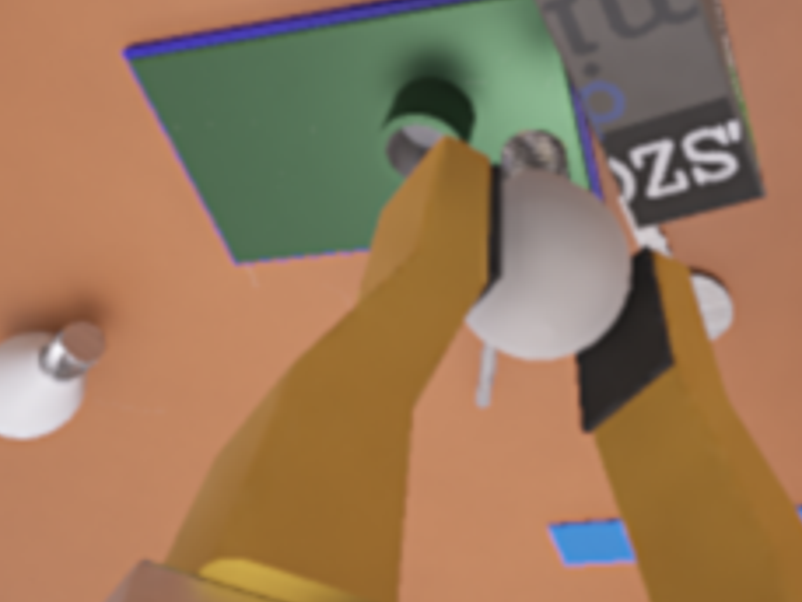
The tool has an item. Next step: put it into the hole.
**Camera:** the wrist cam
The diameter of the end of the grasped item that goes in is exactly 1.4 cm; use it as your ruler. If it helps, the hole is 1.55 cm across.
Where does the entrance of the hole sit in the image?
[420, 154]

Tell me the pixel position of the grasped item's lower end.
[534, 155]

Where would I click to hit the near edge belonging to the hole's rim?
[425, 126]

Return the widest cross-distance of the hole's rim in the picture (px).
70 px

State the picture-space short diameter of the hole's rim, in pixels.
56 px

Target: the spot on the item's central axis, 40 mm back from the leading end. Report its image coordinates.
[540, 299]

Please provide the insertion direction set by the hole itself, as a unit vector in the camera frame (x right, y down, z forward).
[0.11, -0.56, 0.82]

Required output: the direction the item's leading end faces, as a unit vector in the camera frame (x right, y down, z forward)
[0.00, -0.59, 0.81]

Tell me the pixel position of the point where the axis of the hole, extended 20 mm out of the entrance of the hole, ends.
[401, 210]

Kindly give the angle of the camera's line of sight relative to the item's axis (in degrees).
36°

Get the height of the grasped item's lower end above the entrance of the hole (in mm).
10.0 mm

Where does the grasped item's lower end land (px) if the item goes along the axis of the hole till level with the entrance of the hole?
[537, 128]

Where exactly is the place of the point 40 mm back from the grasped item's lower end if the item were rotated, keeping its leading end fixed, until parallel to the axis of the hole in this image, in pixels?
[514, 293]

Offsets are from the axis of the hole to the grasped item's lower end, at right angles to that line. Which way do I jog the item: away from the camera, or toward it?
away

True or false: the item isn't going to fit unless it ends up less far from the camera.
False

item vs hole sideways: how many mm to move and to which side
23.4 mm, left

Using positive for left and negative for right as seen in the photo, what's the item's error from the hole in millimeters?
-23.4 mm
